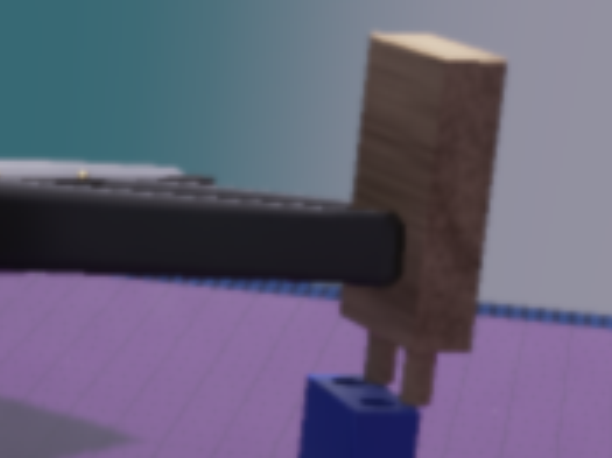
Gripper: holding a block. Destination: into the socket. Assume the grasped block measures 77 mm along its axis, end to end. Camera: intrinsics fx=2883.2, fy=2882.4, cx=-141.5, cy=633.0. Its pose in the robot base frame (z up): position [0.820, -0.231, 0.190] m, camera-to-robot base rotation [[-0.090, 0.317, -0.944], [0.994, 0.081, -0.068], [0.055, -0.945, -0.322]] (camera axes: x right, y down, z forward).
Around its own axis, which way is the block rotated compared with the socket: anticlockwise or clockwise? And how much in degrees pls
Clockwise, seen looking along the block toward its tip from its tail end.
5 degrees anticlockwise

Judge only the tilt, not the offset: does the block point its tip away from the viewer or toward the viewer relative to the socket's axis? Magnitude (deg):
0 degrees

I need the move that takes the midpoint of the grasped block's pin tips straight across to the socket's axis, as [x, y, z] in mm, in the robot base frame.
[-0.2, -7.4, 0.0]

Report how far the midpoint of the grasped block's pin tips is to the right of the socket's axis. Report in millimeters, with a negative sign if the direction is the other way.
7

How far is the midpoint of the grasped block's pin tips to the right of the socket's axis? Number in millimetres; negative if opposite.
7

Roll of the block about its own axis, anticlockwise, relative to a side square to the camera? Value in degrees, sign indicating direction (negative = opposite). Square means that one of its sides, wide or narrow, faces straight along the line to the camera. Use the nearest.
27

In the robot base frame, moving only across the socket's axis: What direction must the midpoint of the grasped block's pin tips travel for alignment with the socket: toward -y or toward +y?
-y

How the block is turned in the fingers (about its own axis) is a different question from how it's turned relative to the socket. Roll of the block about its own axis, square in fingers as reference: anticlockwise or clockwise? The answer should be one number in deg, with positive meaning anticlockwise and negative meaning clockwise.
-30
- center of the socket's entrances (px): [362, 392]
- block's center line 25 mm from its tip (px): [409, 282]
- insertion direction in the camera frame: [-0.05, 0.95, 0.32]
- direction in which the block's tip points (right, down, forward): [-0.05, 0.95, 0.32]
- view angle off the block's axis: 77 degrees

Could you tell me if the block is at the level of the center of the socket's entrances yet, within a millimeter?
yes
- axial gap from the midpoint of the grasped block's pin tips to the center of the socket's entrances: 0 mm
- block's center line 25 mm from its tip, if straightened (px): [409, 282]
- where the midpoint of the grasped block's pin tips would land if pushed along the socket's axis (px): [396, 394]
